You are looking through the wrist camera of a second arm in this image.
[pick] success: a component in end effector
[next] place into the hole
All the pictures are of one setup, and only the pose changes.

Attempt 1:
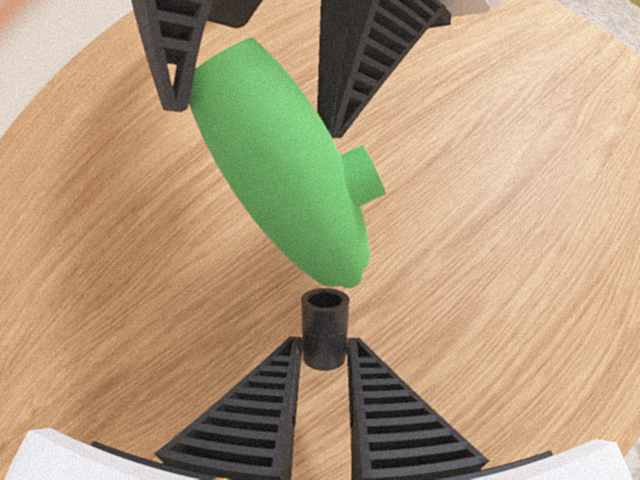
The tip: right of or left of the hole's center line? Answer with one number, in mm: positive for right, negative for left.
+8.1

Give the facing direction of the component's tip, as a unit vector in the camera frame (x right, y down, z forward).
[0.44, 0.71, 0.55]

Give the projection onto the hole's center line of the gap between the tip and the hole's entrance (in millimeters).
6.2 mm

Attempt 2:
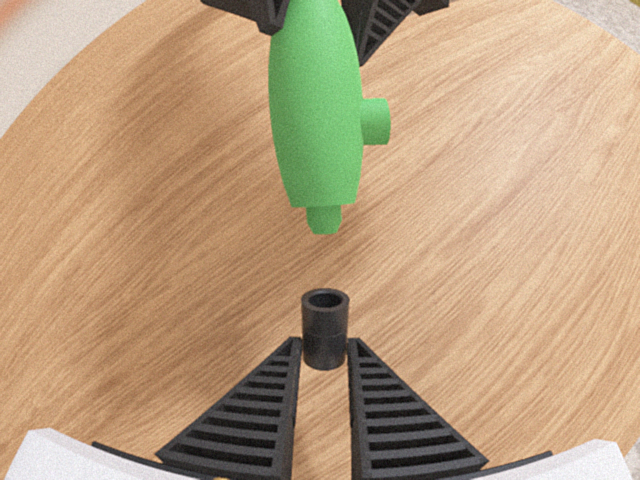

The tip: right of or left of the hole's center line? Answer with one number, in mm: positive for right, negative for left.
-0.4

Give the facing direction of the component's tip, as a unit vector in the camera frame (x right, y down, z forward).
[0.07, 0.98, 0.16]

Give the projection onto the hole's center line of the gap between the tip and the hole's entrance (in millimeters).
22.3 mm

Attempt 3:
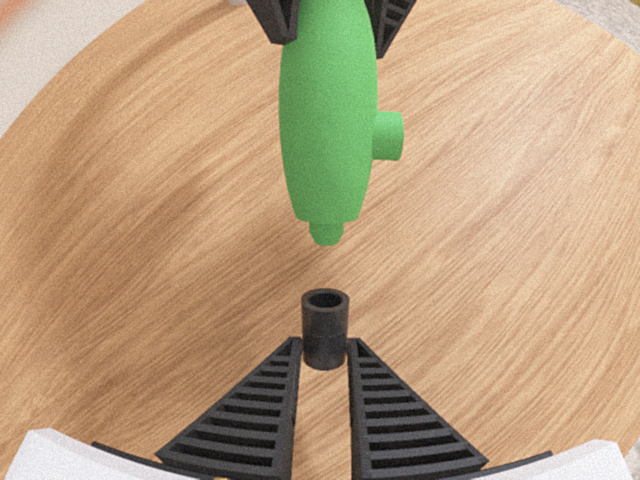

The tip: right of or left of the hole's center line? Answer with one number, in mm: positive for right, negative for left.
0.0

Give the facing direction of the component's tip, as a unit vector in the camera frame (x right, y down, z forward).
[-0.01, 0.95, 0.32]

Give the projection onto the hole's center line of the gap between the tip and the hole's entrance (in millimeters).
19.0 mm

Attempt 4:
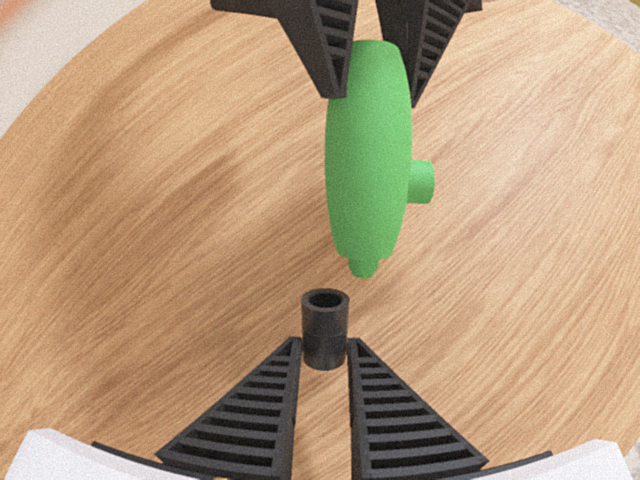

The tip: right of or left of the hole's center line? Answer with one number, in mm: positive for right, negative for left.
+11.7

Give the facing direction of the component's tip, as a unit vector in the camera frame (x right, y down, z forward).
[-0.02, 0.96, 0.26]

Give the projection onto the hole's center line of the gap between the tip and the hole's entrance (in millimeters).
5.5 mm
